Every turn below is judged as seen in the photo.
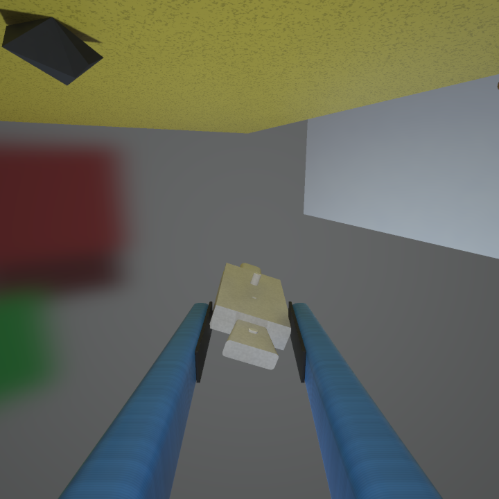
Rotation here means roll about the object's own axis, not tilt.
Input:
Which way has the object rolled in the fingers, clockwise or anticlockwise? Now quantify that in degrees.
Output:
Clockwise, 19°
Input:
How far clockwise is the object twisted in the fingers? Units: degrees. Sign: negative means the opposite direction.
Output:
19
